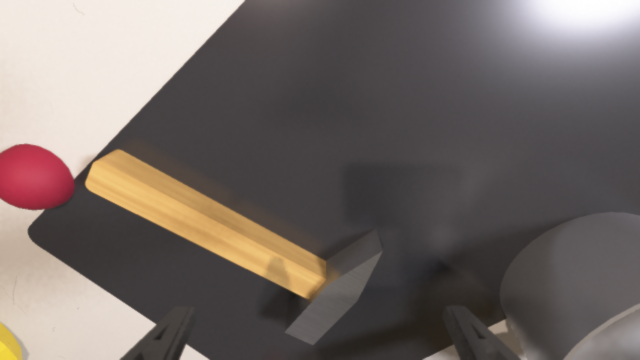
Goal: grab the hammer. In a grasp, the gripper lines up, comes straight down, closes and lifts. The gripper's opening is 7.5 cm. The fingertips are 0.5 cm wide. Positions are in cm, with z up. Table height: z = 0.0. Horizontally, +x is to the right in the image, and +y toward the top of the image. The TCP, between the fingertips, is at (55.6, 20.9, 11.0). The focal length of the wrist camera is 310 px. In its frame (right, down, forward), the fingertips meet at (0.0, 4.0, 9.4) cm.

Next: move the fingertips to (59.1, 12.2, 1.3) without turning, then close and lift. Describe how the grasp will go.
A finger hits the hammer on the way in.

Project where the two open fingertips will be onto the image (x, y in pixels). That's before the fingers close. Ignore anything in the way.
(316, 289) and (423, 289)

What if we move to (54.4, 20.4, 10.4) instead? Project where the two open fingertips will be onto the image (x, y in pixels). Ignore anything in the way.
(168, 308) and (397, 308)

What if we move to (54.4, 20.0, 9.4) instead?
(183, 295) and (389, 295)

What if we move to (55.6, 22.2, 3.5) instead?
(245, 174) and (394, 173)
